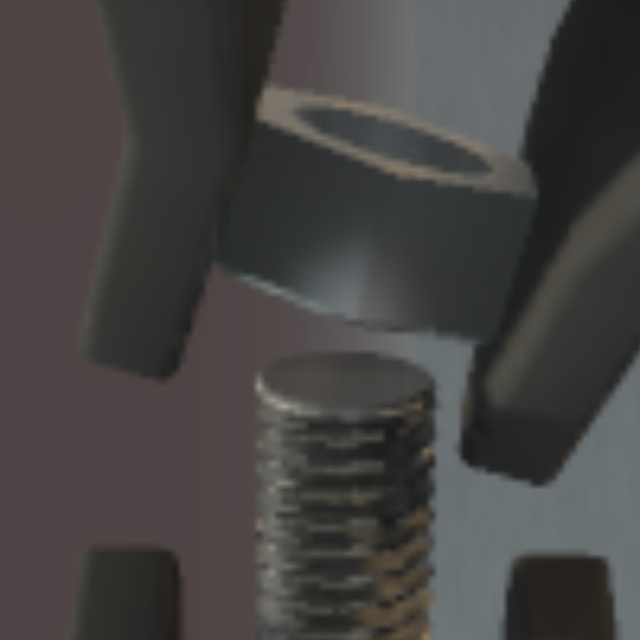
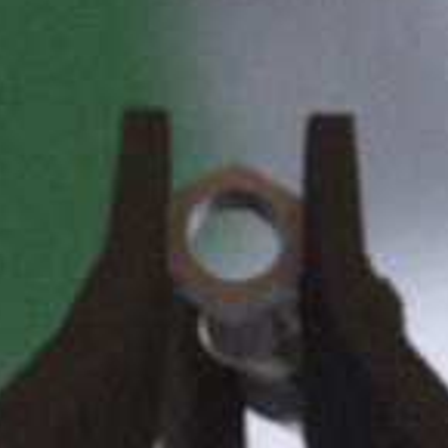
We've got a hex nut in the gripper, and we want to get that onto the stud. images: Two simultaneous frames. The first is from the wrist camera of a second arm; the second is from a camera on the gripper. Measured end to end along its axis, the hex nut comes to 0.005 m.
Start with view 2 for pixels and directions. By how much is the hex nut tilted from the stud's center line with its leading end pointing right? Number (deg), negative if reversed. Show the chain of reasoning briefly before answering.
Leading end at (234, 254)
10 mm back along its center line: (235, 212)
If it were straight, that would be at (197, 222)
The difference has a component of 37.0 px right
At about 14.15 px/mm, that's 37.0 / 14.15 = 2.6 mm
Its tail end leans asin(2.6 / 10) = 15° that way, so its leading end points left
Answer: -15
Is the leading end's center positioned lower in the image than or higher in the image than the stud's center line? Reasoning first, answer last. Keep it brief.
Leading end at (234, 254), stud at (238, 323)
Gap along the axis ≈ 1.4 mm
Pushed straight on, it lands at (239, 258)
Its miss has a component of 65.6 px up in the image
Scale that way ≈ 13.08 px/mm
Offset = 65.6 / 13.08 = 5.0 mm
Answer: higher
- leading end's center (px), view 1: (350, 287)
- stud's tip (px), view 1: (347, 378)
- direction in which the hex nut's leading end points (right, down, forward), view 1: [-0.28, 0.89, 0.37]
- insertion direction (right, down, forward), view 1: [-0.02, 0.89, 0.45]
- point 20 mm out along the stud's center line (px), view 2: (157, 269)
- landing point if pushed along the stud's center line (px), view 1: (349, 329)
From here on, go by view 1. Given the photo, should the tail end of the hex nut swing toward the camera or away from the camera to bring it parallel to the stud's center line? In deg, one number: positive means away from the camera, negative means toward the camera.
-4
